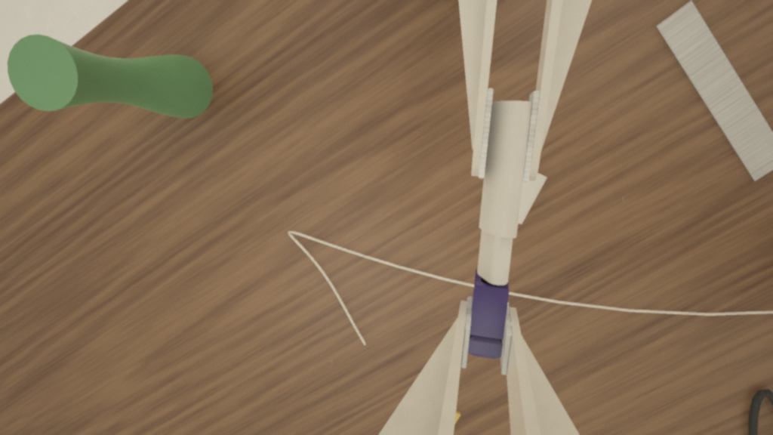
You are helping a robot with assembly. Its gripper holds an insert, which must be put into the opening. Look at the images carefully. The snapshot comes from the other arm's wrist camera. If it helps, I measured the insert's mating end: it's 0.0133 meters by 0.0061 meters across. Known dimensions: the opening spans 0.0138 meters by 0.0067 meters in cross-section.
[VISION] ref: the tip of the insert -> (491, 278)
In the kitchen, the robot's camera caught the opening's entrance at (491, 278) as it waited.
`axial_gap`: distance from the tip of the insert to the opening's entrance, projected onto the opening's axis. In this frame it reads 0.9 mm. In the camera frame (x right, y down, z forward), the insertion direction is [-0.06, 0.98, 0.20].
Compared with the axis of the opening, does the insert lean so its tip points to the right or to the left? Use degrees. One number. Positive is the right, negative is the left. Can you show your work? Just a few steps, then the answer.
Tip at (491, 278)
50 mm back along its center line: (509, 117)
If it were straight, that would be at (510, 117)
The difference has a component of 1.1 px to the left
At about 3.48 px/mm, that's 1.1 / 3.48 = 0.3 mm
Its rear end leans asin(0.3 / 50) = 0° that way
So: 0
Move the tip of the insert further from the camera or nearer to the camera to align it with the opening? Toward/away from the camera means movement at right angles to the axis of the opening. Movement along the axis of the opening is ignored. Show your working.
Tip at (491, 278), opening at (491, 278)
Gap along the axis ≈ 0.9 mm
Pushed straight in, it lands at (491, 280)
Its miss has a component of 2.4 px nearer to the camera
Scale that way ≈ 0.97 px/mm
Offset = 2.4 / 0.97 = 2.5 mm
So: Further
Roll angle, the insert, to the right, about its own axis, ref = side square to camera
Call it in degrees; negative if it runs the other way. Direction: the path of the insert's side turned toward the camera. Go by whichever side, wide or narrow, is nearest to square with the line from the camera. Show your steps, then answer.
Across its tip, its midline runs from (483, 278) to (500, 277)
Square to the camera, that would run from (482, 277) to (501, 279)
So it's rolled about 30° to the right
So: 30
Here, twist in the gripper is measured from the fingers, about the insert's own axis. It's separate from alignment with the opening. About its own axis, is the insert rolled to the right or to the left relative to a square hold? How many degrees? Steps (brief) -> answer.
Across its tip, its midline runs from (483, 278) to (500, 277)
Square in the fingers, that would run from (482, 277) to (501, 279)
So it's rolled about 27° to the right
So: Right, 27°
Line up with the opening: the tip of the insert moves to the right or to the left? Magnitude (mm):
Left, 0.1 mm
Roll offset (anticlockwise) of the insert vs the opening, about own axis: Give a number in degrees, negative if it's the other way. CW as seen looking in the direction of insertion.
27
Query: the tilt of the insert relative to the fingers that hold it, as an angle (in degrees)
1°
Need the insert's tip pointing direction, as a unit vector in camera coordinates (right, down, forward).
[-0.06, 0.98, 0.20]
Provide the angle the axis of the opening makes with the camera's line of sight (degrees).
72°
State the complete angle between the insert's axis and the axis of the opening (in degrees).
0°
